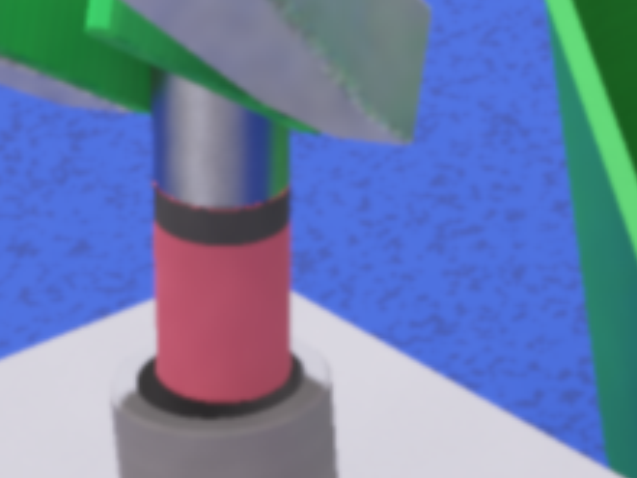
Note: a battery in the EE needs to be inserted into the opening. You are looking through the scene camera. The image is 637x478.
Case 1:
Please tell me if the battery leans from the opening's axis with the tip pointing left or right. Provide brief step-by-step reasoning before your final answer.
Tip at (223, 372)
20 mm back along its center line: (221, 148)
If it were straight, that would be at (204, 147)
The difference has a component of 17.1 px right
At about 13.27 px/mm, that's 17.1 / 13.27 = 1.3 mm
Its tail end leans asin(1.3 / 20) = 4° that way, so its tip points left
Answer: left
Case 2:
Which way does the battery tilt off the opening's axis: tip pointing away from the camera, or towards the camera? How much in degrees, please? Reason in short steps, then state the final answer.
If it were straight, the battery would be seen about 60° from end-on
It's seen about 59° from end-on
Its tail end leans 60 - 59 = 1° towards the camera, so its tip points away from the camera
Answer: 1° away
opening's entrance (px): (220, 376)
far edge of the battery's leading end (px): (220, 340)
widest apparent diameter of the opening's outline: 170 px
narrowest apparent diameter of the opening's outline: 83 px
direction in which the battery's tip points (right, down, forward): [-0.11, 0.85, 0.52]
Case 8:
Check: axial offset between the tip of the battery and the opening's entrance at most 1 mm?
yes
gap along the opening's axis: 0.5 mm
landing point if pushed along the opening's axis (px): (224, 377)
